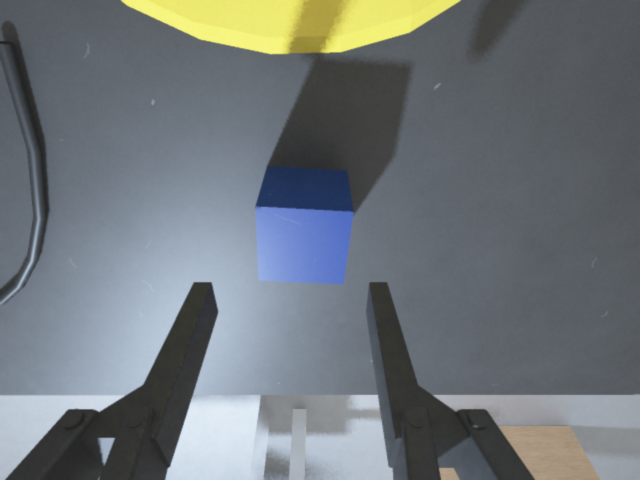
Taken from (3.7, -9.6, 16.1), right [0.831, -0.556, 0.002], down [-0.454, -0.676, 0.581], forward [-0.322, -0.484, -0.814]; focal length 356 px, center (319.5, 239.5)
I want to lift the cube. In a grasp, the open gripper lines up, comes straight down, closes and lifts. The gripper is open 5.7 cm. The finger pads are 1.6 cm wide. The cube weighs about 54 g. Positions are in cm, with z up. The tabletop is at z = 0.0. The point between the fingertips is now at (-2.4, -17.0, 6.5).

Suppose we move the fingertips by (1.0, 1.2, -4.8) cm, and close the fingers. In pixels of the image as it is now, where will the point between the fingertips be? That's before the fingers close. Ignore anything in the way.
(301, 199)

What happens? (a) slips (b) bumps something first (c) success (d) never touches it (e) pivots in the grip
c

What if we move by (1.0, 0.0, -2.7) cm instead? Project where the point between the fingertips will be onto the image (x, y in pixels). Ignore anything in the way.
(314, 242)

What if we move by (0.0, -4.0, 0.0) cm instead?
(347, 355)

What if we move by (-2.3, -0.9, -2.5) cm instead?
(267, 291)

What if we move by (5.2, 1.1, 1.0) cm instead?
(412, 227)

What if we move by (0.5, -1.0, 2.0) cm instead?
(317, 350)

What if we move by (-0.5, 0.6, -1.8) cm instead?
(275, 262)
